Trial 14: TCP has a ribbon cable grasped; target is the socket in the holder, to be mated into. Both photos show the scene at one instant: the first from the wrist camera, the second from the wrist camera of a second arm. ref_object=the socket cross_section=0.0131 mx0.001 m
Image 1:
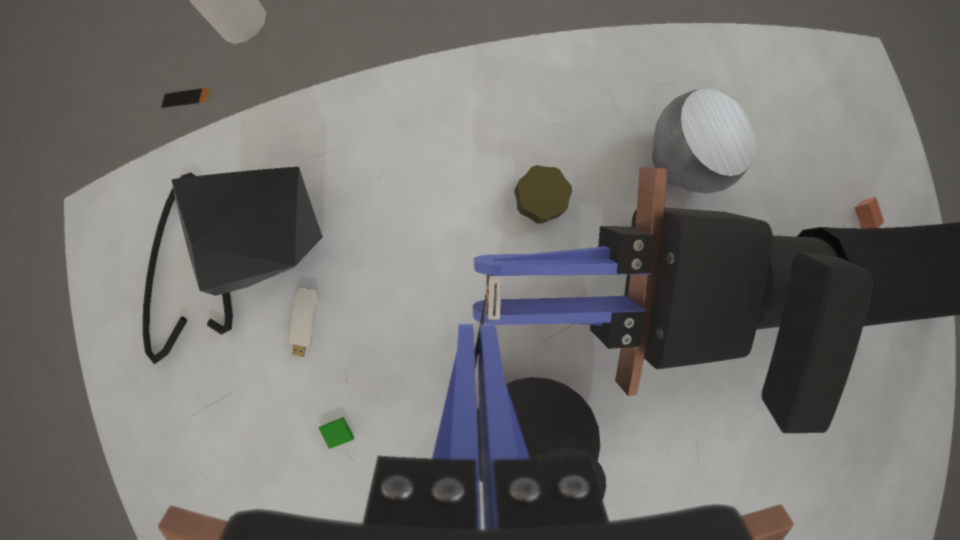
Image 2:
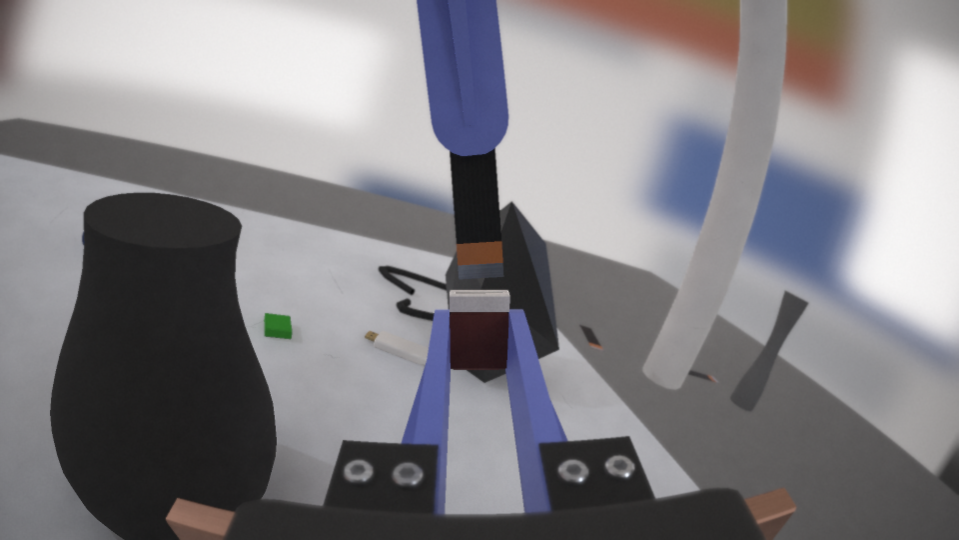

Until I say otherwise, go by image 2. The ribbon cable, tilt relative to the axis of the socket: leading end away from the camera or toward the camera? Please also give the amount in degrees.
7° toward
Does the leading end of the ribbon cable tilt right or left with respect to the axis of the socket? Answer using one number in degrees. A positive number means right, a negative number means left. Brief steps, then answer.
Leading end at [481, 277]
30 mm back along its center line: [473, 170]
If it were straight, that would be at [482, 170]
The difference has a component of 8.6 px left
At about 3.71 px/mm, that's 8.6 / 3.71 = 2.3 mm
Its back end leans asin(2.3 / 30) = 4° that way, so its leading end points right
Answer: 4
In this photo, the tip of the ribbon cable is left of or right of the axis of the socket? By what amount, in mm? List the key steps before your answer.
Leading end at [481, 277], socket at [479, 292]
Gap along the axis ≈ 3.0 mm
Pushed straight in, it lands at [481, 288]
Its miss has a component of 1.7 px right
Scale that way ≈ 3.58 px/mm
Offset = 1.7 / 3.58 = 0.5 mm
Answer: 0.5 mm right
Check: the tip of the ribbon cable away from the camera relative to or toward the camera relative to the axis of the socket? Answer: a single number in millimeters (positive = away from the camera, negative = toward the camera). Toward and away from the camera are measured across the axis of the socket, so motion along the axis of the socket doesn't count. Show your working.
Image 2: leading end at [481, 277], socket at [479, 292]
Image 1: leading end at [486, 300], socket at [495, 299]
Let g be the gap along the axis, d the offset away from image 2's camera, and s the offset to the right in image 2
s ≈ 0.5 mm
In image 2 it looks 4.0 mm out along the axis: 0.94 g + 0.34 d = 4.0
In image 1 it looks -3.3 mm across the axis (right is positive): -0.96 d + 0.28 s = -3.3
Solving: g = 3.0 mm, d = 3.6 mm
Answer: 3.6
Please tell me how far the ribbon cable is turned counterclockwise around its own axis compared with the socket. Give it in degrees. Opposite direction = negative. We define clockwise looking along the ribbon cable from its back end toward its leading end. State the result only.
-4
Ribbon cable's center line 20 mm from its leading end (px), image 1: [482, 323]
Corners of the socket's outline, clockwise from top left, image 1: [494, 283], [497, 283], [495, 315], [493, 315]
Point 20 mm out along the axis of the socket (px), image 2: [480, 220]
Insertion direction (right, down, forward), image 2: [0.00, 0.96, 0.29]
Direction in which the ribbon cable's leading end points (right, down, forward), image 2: [0.07, 0.98, 0.17]
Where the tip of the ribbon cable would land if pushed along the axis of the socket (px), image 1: [485, 298]
